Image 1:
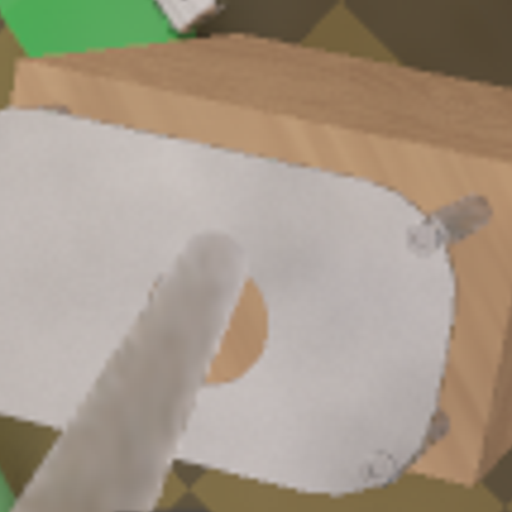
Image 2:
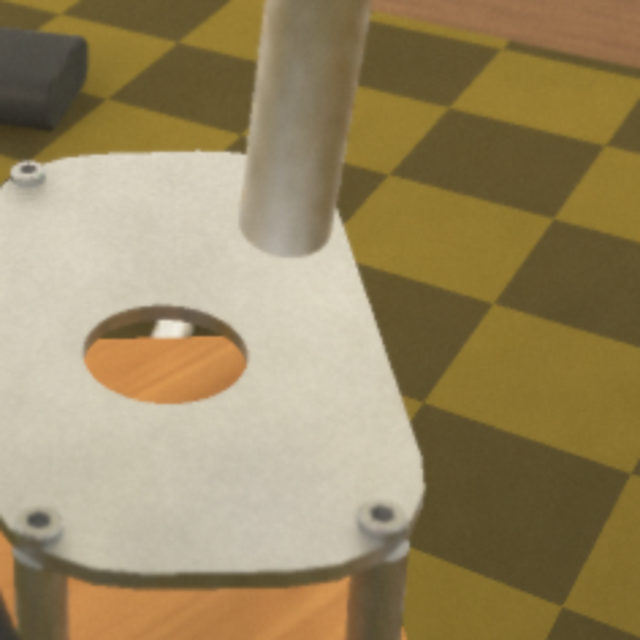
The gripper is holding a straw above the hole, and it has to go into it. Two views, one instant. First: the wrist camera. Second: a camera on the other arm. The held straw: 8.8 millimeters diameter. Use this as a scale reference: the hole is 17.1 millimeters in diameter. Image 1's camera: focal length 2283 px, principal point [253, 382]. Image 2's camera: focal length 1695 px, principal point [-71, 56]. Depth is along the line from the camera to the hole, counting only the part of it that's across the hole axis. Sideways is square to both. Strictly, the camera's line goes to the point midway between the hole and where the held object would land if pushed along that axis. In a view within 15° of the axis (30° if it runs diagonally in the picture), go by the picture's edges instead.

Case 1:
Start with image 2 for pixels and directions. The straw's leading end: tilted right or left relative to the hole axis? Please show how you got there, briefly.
Leading end at [284, 224]
20 mm back along its center line: [308, 66]
If it were straight, that would be at [292, 37]
The difference has a component of 14.6 px right
At about 11.38 px/mm, that's 14.6 / 11.38 = 1.3 mm
Its rear end leans asin(1.3 / 20) = 4° that way, so its leading end points left
Final answer: left
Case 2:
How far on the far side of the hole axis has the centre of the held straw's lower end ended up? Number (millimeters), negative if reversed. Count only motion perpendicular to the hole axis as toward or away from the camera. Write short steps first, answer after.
Image 2: leading end at [284, 224], hole at [164, 352]
Image 1: leading end at [211, 267], hole at [206, 321]
Let g be the gap along the axis, d the offset away from image 2's camera, and s the offset to the right in image 2
s ≈ 11.5 mm
In image 2 it looks 12.5 mm out along the axis: 0.81 g + 0.59 d - 0.02 s = 12.5
In image 1 it looks -5.6 mm across the axis (down is positive): -0.7 d - 0.71 s = -5.6
Solving: g = 18.4 mm, d = -3.7 mm
Final answer: -3.7
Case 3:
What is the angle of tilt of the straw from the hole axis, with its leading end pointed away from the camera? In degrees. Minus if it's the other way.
14
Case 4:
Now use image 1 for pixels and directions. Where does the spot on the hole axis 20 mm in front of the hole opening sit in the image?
[154, 346]
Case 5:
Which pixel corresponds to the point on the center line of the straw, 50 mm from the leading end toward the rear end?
[173, 341]
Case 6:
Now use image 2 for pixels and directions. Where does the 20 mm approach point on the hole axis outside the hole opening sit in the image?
[165, 187]
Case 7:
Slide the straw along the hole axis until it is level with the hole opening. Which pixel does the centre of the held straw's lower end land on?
[278, 380]
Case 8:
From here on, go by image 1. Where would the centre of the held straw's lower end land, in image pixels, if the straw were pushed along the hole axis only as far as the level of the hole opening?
[257, 248]
